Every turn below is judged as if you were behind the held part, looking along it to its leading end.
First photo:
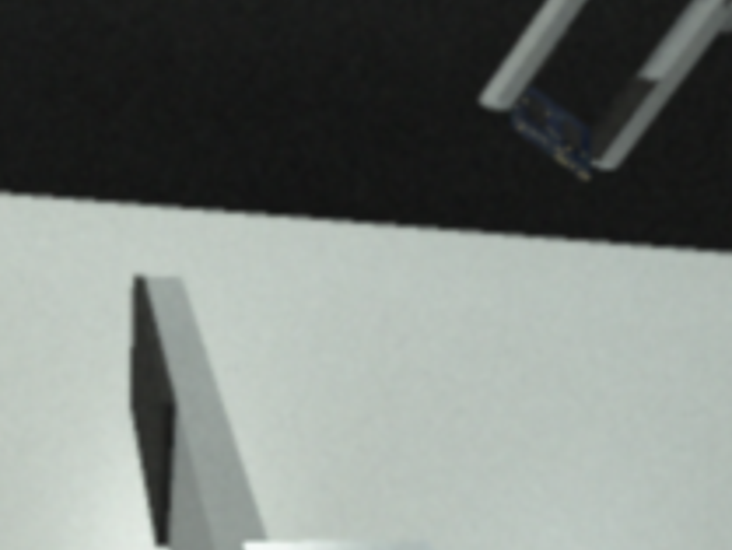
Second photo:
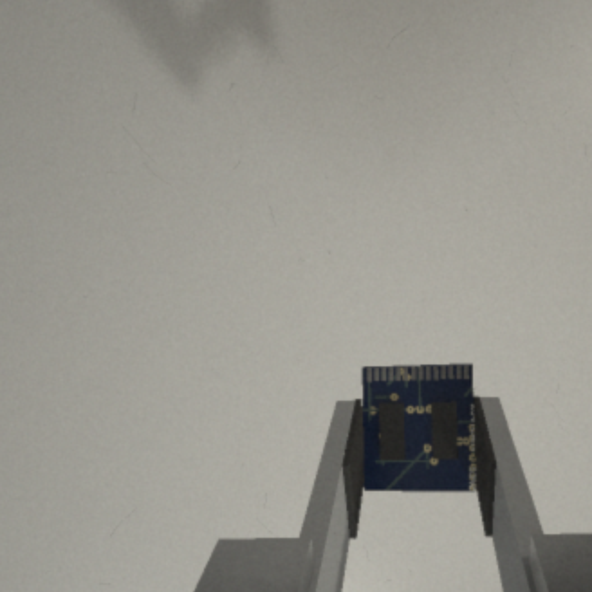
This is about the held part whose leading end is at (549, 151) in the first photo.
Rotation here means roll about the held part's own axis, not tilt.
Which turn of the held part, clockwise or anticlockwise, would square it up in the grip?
Clockwise
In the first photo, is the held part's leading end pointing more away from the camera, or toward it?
Toward
